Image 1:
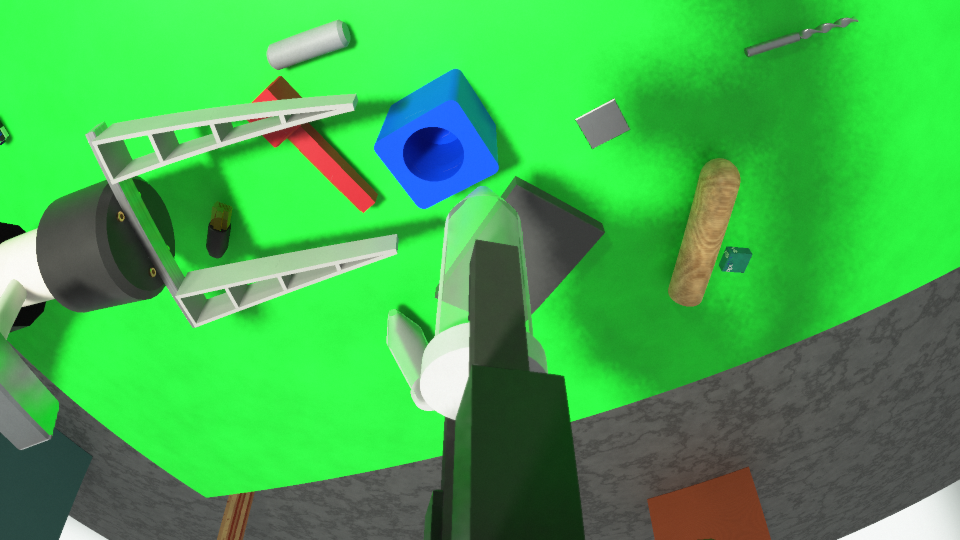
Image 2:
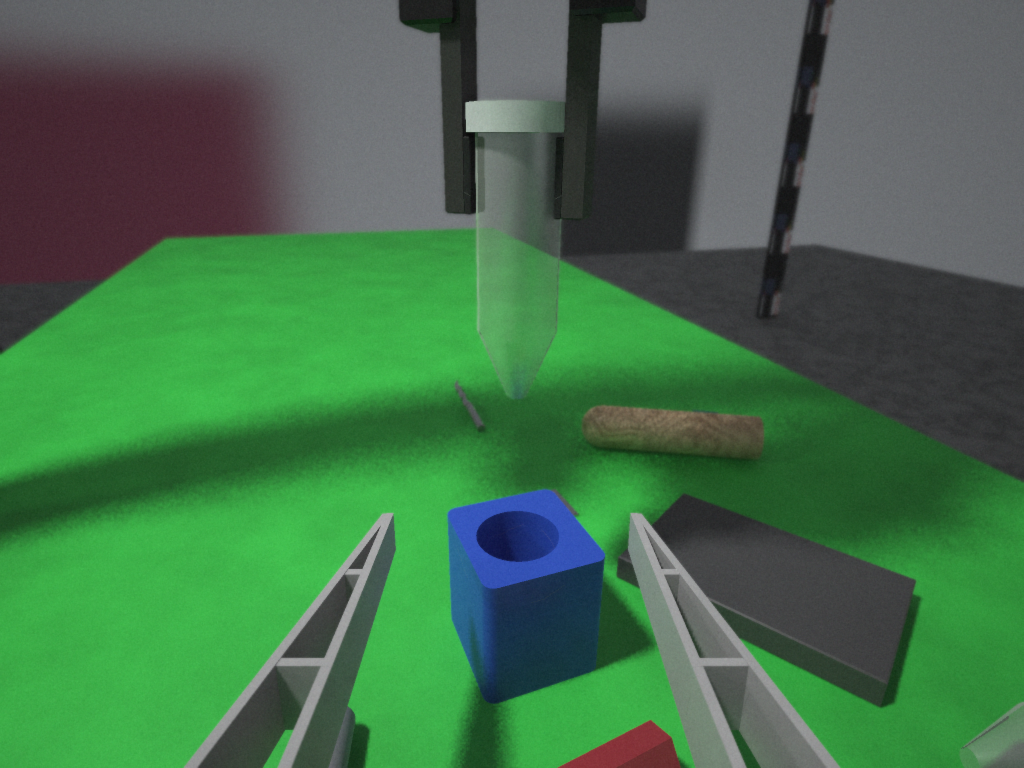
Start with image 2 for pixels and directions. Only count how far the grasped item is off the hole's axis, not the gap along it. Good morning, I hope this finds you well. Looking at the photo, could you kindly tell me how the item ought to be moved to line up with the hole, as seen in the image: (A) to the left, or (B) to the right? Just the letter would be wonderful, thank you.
B
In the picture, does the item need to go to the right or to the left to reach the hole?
It needs to go to the right.
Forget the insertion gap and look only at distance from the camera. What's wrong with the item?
Too far from the camera.
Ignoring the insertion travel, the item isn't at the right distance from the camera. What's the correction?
Bring it closer to the camera.
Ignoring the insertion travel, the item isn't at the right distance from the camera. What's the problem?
It's too far from the camera.
